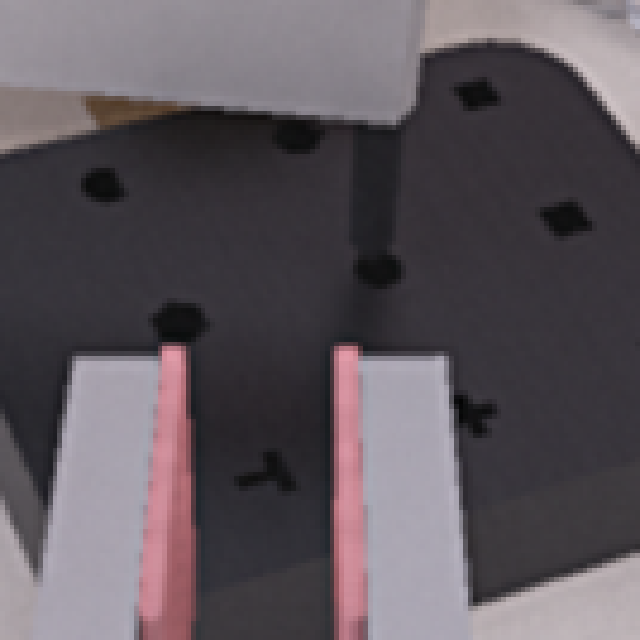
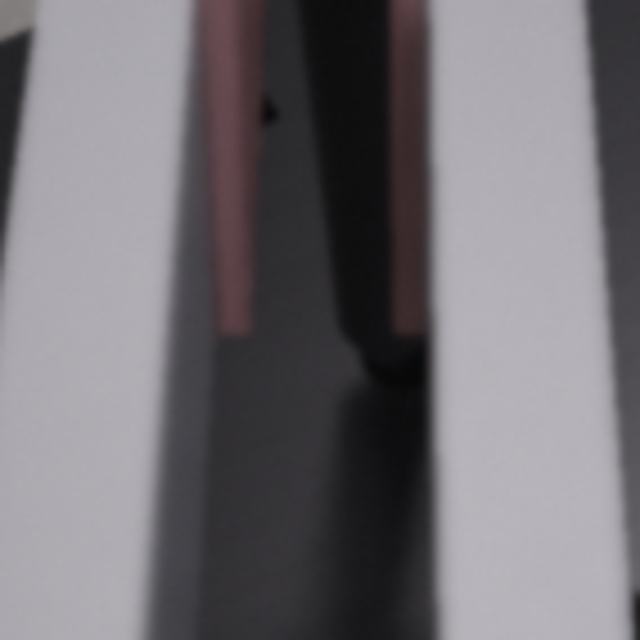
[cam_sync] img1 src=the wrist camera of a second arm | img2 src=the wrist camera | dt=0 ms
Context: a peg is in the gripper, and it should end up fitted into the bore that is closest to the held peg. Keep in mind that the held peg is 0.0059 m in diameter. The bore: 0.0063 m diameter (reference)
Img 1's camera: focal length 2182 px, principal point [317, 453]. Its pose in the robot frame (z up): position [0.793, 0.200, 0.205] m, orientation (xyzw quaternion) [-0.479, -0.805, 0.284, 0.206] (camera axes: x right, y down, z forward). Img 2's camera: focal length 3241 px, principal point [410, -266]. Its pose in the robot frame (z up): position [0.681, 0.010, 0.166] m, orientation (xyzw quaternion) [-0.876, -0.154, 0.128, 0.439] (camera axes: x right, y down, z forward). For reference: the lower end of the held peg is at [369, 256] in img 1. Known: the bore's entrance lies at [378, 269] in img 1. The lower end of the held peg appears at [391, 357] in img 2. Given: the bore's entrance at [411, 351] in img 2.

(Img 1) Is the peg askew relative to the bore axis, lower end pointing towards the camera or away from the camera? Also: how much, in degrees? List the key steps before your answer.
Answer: If it were straight, the peg would be seen about 46° from end-on
It's seen about 45° from end-on
Its top leans 46 - 45 = 1° towards the camera, so its lower end points away from the camera
Final answer: away, 1°
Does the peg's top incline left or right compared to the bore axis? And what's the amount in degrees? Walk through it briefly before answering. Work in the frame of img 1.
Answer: Lower end at [369, 256]
10 mm back along its center line: [374, 195]
If it were straight, that would be at [376, 194]
The difference has a component of 1.9 px left
At about 8.59 px/mm, that's 1.9 / 8.59 = 0.2 mm
Its top leans asin(0.2 / 10) = 1° that way, so its lower end points right
Final answer: left, 1°
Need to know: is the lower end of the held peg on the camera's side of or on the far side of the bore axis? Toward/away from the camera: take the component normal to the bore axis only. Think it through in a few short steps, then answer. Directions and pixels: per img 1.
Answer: Img 1: lower end at [369, 256], bore at [378, 269]
Img 2: lower end at [391, 357], bore at [411, 351]
Let g be the gap along the axis, d the offset away from img 1's camera, and s the offset to the right in img 1
s ≈ -1.2 mm
In img 1 it looks 1.3 mm out along the axis: 0.72 g + 0.7 d = 1.3
In img 2 it looks -1.2 mm across the axis (right is positive): -0.99 d + 0.1 s = -1.2
Solving: g = 0.7 mm, d = 1.1 mm
Final answer: far side
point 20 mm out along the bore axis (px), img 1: [393, 141]
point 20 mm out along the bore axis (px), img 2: [379, 103]
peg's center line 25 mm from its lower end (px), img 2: [355, 47]
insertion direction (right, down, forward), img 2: [0.09, 0.81, 0.58]
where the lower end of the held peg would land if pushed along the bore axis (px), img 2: [392, 367]
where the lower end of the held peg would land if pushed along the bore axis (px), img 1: [369, 261]
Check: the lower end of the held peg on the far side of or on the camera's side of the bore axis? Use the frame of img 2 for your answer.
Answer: camera's side
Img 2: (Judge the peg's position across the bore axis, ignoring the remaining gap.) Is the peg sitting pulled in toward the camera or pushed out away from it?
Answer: Pulled in toward the camera, 1.1 mm.
